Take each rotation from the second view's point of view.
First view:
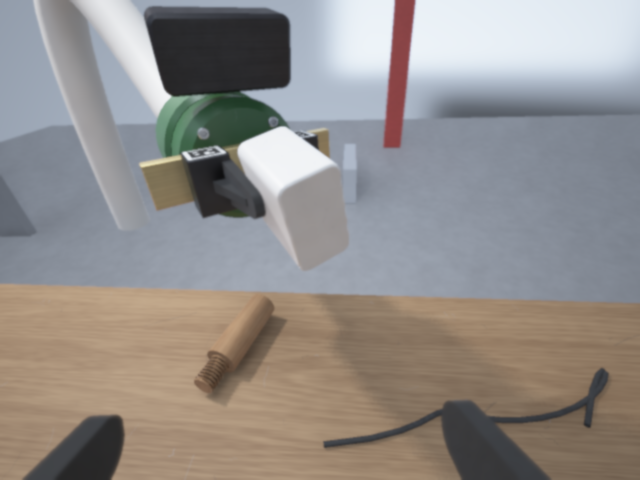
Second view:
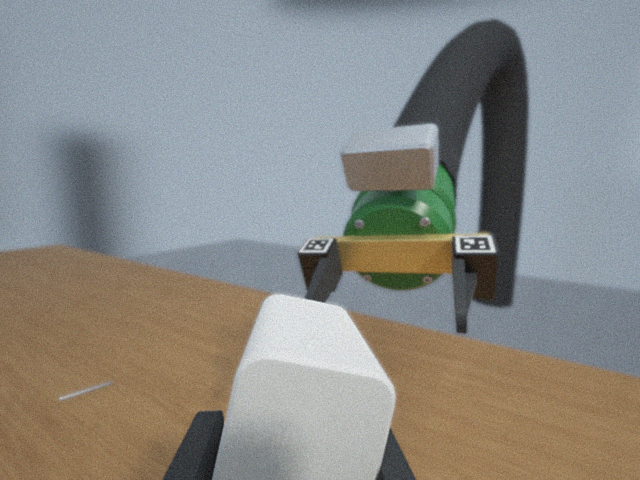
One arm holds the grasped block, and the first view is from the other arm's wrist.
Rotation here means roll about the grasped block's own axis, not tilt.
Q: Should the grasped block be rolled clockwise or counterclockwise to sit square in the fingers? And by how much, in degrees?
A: 12° counterclockwise
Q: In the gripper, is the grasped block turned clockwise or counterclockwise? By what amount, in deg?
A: 12° clockwise
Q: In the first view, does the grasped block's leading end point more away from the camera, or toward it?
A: toward
